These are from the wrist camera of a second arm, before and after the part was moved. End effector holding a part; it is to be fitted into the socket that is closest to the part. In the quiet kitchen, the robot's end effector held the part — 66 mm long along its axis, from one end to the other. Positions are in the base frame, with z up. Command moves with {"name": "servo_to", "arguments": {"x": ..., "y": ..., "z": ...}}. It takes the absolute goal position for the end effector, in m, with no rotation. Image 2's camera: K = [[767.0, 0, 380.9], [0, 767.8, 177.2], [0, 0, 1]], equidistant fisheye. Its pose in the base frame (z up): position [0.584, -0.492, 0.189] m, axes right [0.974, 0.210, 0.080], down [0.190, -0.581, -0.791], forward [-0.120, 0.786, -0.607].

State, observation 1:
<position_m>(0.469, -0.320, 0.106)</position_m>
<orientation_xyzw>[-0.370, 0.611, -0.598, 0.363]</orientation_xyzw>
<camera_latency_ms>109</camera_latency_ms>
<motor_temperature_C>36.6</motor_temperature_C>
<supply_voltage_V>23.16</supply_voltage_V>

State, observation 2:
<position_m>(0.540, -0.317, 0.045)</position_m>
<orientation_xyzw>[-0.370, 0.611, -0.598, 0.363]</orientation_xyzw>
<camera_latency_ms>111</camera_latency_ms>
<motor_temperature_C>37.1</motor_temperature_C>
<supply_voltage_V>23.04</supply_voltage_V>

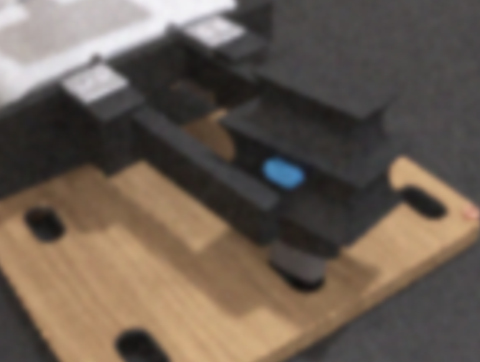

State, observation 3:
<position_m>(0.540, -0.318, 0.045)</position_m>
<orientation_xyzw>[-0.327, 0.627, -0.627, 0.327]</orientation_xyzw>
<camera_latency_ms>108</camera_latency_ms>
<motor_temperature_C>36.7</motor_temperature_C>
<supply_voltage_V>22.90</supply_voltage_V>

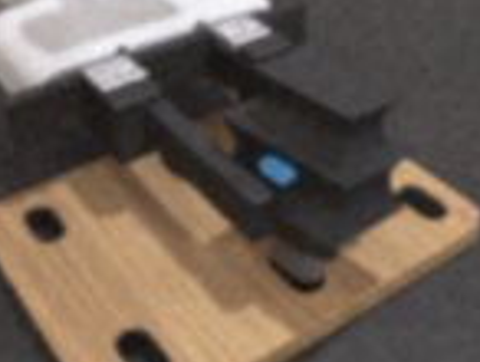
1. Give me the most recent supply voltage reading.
22.90 V

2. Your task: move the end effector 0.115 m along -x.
{"name": "servo_to", "arguments": {"x": 0.425, "y": -0.318, "z": 0.045}}

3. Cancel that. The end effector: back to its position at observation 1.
{"name": "servo_to", "arguments": {"x": 0.469, "y": -0.320, "z": 0.106}}
